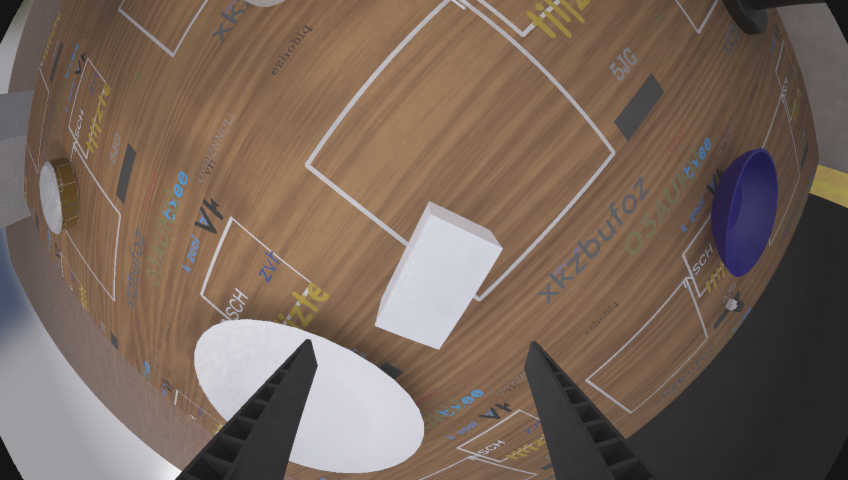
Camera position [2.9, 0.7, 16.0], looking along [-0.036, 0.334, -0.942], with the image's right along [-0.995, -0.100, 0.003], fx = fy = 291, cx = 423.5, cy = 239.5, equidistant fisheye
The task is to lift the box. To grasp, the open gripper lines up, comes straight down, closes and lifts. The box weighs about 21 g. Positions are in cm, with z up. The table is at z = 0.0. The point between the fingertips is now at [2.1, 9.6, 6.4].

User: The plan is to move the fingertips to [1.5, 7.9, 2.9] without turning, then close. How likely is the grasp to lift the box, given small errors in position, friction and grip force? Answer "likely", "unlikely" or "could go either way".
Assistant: could go either way
